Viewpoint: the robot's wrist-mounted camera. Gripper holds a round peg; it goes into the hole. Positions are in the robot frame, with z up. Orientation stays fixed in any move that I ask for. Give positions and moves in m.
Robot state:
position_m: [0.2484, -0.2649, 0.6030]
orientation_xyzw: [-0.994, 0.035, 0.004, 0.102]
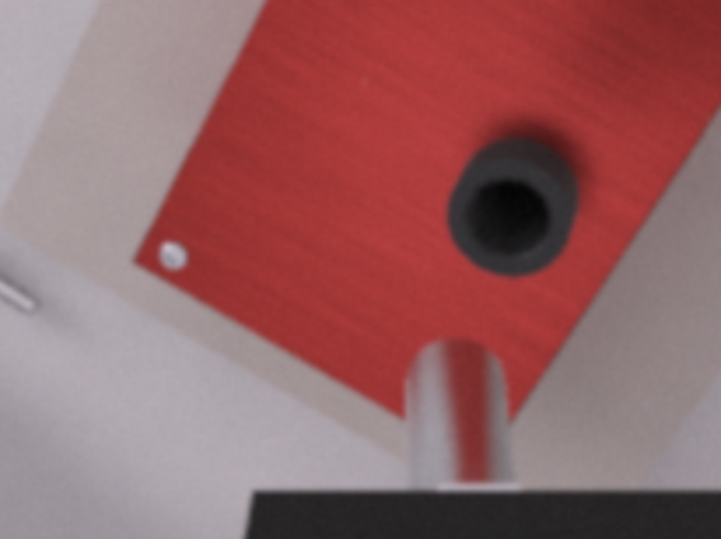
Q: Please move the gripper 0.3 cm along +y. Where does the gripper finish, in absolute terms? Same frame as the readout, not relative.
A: [0.2484, -0.2619, 0.6030]
